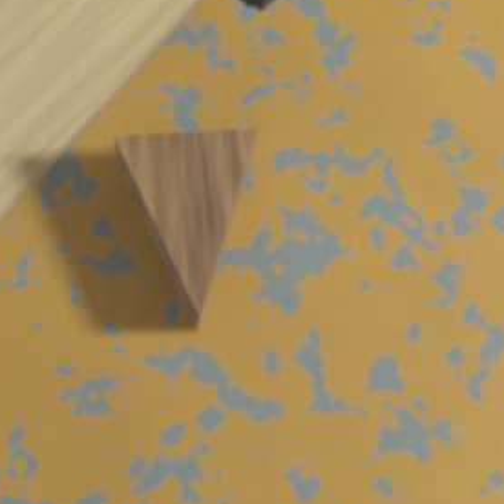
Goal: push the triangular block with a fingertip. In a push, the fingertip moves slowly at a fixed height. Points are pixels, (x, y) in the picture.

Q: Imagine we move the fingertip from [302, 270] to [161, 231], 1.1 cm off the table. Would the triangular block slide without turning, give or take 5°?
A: No.
